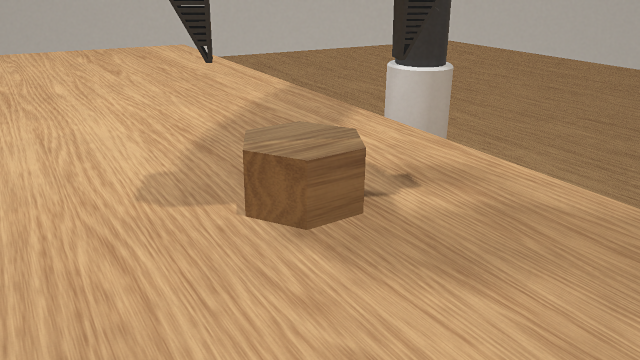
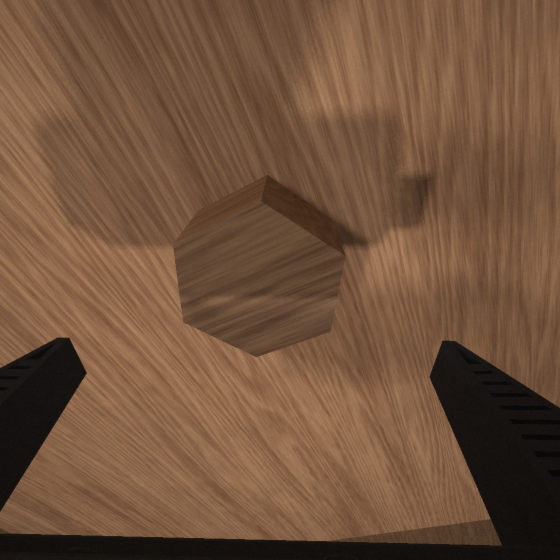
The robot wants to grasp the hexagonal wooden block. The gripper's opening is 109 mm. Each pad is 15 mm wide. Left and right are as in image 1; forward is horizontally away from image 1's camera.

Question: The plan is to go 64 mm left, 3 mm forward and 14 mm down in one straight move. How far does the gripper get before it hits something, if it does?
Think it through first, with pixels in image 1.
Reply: Path of the gripper's tip: (306, 59) to (201, 81)
Height above the table: 88 mm to 74 mm
Nothing is in the way.
Answer: All the way
